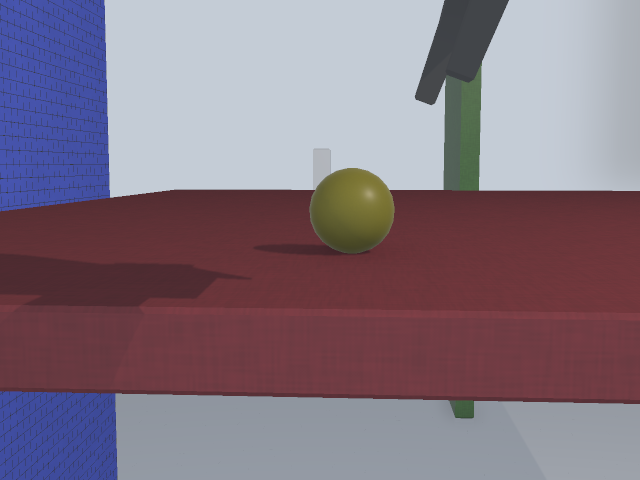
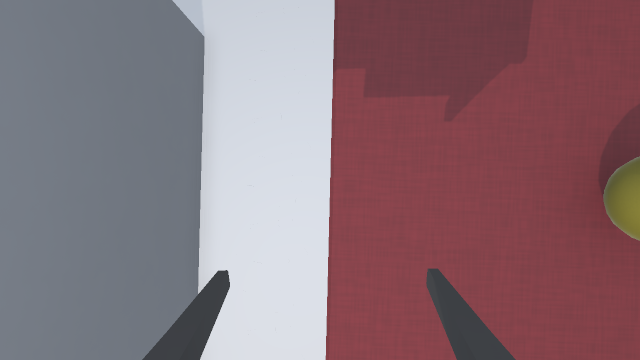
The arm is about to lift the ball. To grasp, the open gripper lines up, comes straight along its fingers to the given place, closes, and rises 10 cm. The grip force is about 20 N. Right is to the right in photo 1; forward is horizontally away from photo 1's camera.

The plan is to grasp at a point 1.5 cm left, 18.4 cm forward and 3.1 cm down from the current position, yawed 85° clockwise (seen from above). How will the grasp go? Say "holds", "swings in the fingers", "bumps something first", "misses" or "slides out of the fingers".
slides out of the fingers
